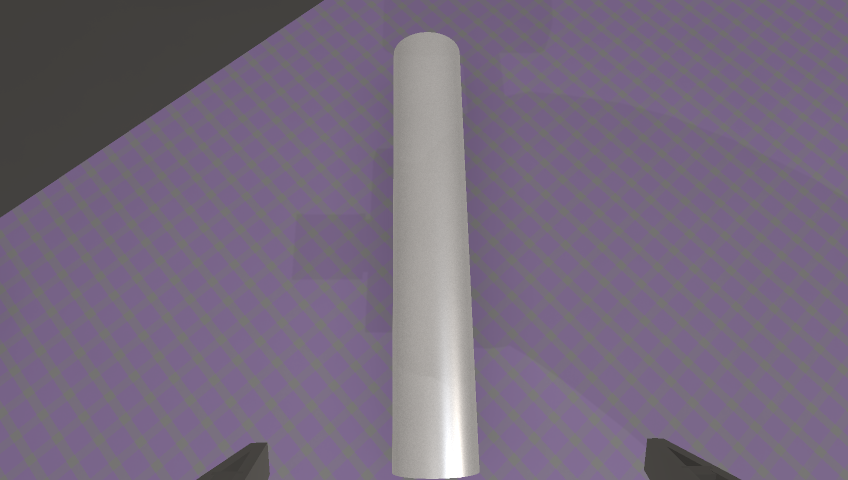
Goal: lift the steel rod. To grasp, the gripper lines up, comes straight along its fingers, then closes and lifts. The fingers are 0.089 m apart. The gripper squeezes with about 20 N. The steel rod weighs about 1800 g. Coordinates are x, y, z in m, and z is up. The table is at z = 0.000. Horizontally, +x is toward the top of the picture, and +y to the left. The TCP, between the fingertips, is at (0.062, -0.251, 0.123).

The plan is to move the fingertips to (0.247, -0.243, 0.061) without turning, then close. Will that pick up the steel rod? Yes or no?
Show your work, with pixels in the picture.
Open fingertips: (328, 18) and (514, 18)
Their height above the table: 0.061 m
Way in: clear.
Between the pads: nothing. They close 0.025 m short of it.
Answer: No
